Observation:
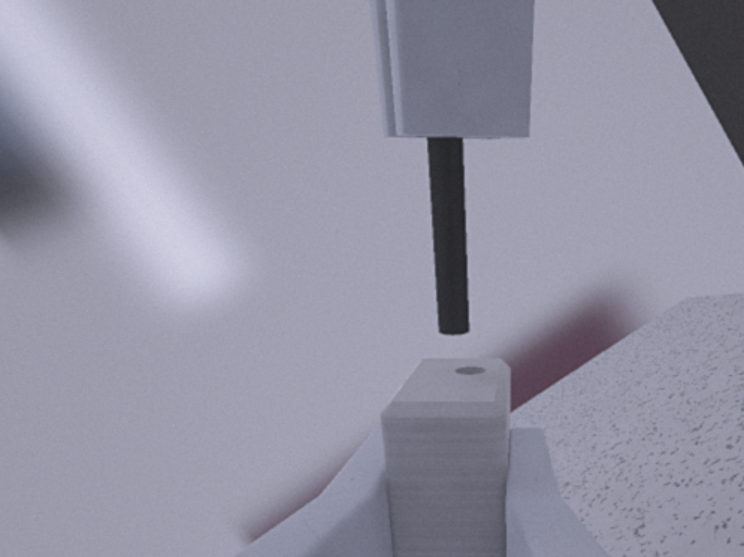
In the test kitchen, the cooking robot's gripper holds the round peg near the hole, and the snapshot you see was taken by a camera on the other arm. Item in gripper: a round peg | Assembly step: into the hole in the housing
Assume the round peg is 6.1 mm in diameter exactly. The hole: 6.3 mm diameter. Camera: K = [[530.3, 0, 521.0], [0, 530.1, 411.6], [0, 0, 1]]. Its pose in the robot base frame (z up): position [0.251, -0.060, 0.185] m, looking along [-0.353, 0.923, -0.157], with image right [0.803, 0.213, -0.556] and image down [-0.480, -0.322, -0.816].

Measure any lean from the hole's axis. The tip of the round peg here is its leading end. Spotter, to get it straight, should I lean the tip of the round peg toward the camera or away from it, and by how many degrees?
Toward the camera, 6.9°
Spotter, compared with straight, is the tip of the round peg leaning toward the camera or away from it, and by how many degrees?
Away from the camera, 6.9°
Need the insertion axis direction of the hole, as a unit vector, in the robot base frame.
[-0.57, 0.00, -0.82]
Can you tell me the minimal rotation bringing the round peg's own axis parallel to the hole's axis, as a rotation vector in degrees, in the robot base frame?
[-5, -2, 4]
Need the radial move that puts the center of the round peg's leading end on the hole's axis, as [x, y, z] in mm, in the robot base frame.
[2.1, 1.6, -1.5]
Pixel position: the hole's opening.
[470, 370]
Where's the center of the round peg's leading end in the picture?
[454, 330]
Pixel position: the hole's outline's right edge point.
[486, 370]
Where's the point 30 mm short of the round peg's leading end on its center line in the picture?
[446, 160]
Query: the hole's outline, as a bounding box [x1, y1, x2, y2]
[454, 366, 486, 374]
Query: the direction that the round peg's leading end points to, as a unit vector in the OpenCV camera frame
[-0.01, 0.90, 0.44]
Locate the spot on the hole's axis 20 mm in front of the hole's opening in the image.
[467, 268]
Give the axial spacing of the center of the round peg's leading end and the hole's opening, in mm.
8 mm
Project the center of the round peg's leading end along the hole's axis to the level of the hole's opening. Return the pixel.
[455, 371]
